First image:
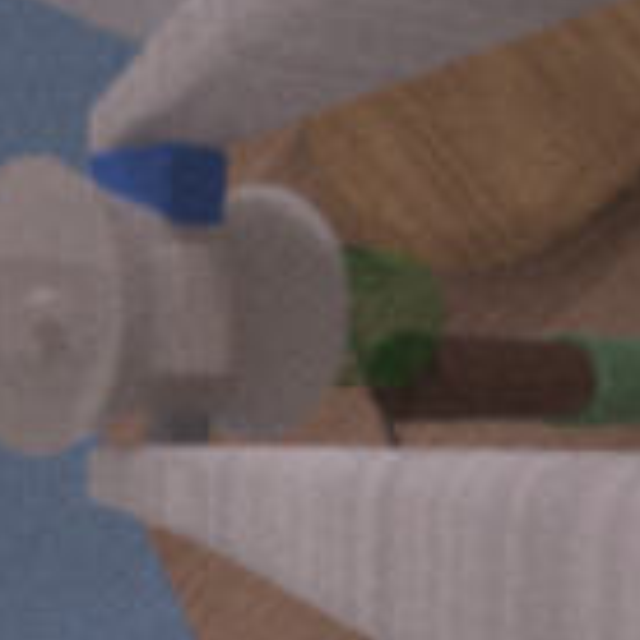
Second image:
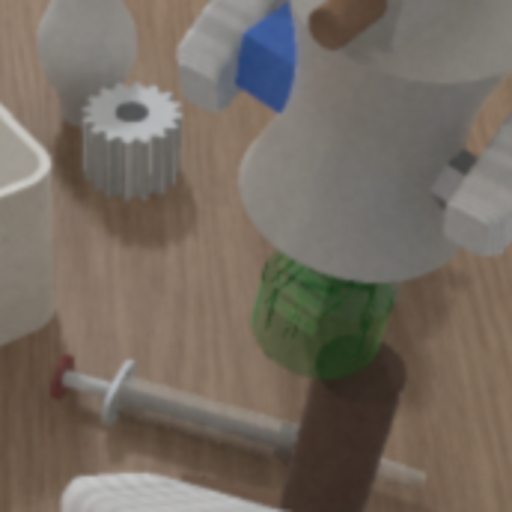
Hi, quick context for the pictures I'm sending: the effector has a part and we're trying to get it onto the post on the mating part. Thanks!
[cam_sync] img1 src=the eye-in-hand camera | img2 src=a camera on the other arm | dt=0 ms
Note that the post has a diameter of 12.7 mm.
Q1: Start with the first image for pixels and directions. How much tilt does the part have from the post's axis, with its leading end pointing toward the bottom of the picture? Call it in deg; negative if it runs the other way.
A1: -2

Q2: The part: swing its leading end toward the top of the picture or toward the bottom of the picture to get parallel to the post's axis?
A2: Down

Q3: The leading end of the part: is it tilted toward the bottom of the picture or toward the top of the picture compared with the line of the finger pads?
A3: Up
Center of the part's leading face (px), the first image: (389, 318)
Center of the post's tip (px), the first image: (404, 377)
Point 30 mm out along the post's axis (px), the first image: (251, 373)
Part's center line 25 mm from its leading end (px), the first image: (260, 315)
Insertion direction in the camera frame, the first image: [0.75, -0.07, 0.66]
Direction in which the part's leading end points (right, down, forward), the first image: [0.75, -0.10, 0.66]
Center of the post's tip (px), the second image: (361, 368)
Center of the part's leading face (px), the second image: (315, 329)
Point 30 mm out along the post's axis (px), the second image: (405, 214)
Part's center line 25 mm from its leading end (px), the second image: (352, 203)
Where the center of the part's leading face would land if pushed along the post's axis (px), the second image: (311, 342)
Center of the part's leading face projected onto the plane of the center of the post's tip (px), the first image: (401, 319)

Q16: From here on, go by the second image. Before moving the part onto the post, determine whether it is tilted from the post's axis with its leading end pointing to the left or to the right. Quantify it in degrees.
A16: 2° left

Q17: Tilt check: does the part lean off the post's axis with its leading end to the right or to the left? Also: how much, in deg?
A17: 2° left
